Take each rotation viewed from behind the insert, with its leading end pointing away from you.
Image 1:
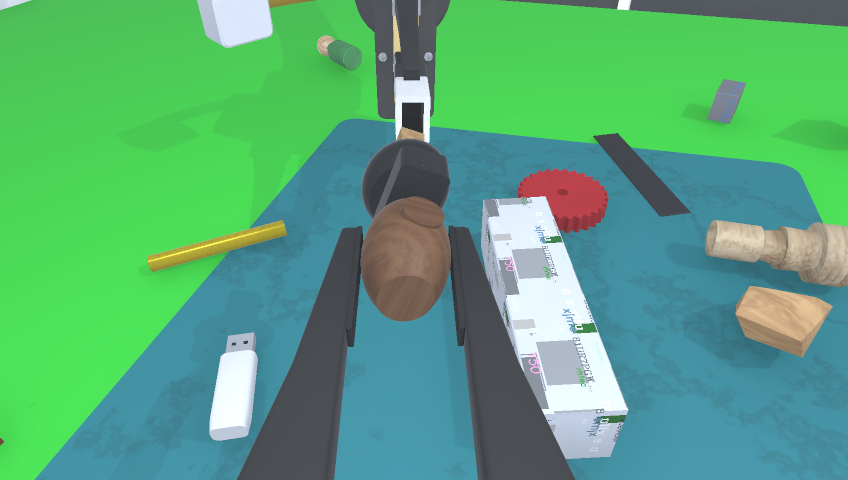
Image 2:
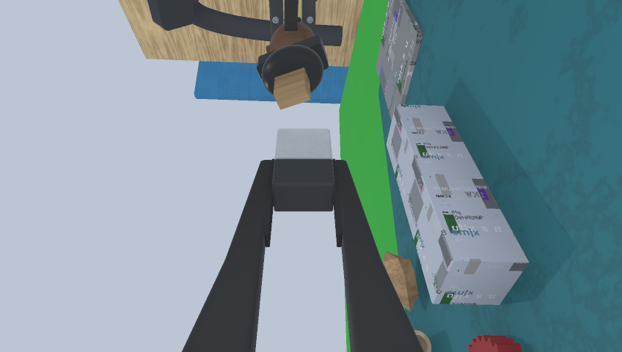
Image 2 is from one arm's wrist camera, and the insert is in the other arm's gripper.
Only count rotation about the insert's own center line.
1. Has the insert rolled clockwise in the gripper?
Yes
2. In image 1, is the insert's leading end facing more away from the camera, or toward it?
Away
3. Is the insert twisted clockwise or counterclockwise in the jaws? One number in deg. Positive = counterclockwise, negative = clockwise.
-19.8
